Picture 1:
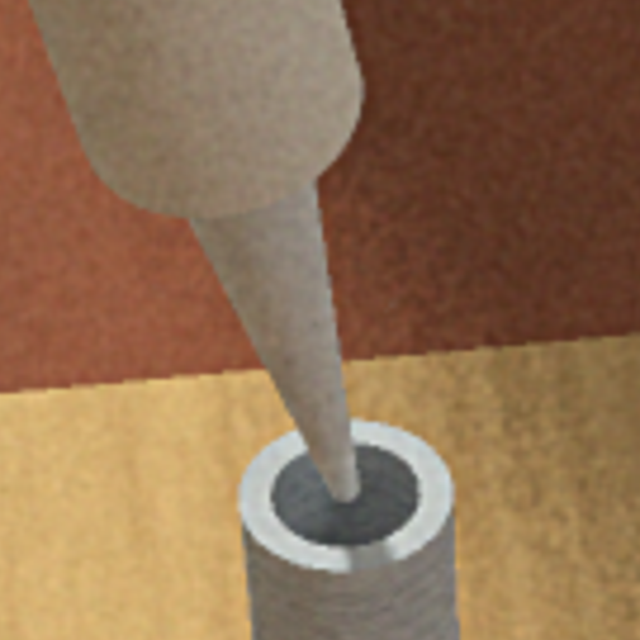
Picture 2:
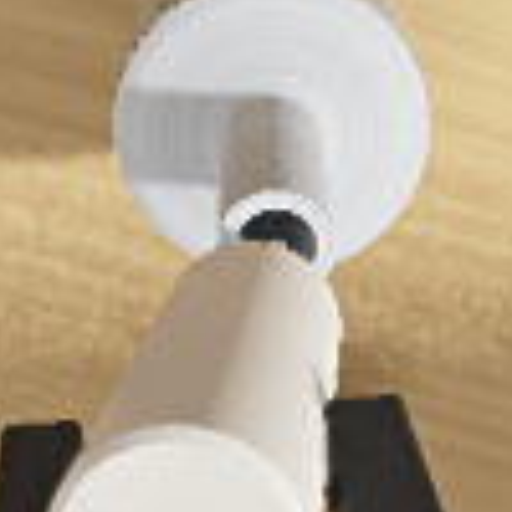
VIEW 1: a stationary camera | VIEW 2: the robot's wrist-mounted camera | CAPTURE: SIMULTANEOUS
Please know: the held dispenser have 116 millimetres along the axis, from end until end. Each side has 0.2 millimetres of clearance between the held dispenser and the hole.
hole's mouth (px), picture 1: x=345, y=494
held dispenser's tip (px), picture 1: x=345, y=490
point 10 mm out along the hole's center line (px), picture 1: x=339, y=402
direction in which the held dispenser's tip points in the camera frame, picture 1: [0.09, 0.51, 0.86]
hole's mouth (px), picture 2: x=275, y=247
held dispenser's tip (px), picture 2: x=276, y=248
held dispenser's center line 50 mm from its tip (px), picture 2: x=248, y=337
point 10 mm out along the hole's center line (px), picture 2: x=276, y=275
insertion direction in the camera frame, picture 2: [0.03, -0.32, 0.95]
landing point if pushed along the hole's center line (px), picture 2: x=276, y=247
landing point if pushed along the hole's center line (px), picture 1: x=345, y=493
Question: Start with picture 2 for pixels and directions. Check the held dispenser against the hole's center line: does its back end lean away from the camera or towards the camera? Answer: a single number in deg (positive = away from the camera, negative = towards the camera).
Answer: -11
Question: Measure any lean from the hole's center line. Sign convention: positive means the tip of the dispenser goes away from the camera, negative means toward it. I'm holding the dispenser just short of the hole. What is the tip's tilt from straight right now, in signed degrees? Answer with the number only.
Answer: 11
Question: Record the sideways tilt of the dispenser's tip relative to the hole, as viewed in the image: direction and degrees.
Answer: Right, 4°
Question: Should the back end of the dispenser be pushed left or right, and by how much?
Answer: Right, 4°
